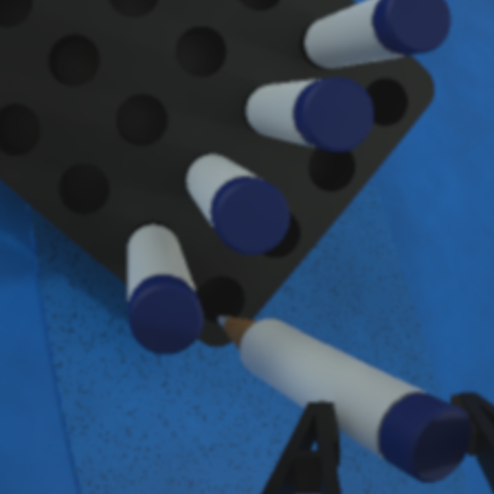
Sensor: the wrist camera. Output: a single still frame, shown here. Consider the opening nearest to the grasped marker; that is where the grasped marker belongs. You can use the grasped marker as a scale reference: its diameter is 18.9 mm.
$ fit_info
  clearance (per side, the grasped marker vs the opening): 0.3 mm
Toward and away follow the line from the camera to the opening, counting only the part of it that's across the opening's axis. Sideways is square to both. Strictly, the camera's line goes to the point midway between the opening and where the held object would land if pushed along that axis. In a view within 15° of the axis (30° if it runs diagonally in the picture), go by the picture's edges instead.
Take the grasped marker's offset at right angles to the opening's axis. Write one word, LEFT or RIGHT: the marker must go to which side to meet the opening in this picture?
RIGHT

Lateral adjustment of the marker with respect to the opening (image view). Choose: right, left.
Right

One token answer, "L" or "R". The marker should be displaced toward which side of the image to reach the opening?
R

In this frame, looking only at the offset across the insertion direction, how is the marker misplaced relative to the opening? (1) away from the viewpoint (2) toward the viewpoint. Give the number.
1

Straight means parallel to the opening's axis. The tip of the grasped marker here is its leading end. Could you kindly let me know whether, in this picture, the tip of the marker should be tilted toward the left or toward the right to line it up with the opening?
The tip should be tilted toward the right.

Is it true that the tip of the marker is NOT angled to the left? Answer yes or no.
no
